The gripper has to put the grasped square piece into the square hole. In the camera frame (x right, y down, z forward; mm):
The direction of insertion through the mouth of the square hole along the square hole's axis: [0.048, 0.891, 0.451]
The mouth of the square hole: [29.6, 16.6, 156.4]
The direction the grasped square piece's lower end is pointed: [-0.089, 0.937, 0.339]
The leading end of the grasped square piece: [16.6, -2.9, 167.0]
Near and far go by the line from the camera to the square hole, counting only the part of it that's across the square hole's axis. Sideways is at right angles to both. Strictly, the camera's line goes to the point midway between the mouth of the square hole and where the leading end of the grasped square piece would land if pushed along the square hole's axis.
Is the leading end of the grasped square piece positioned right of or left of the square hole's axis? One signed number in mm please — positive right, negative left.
-15
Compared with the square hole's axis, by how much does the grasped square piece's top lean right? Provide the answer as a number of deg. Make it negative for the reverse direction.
7
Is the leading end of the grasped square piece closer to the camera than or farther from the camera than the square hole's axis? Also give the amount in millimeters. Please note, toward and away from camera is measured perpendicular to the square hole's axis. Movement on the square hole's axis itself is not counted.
Farther, 16 mm
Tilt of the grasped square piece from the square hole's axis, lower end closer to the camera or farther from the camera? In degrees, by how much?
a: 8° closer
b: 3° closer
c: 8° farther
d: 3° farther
a
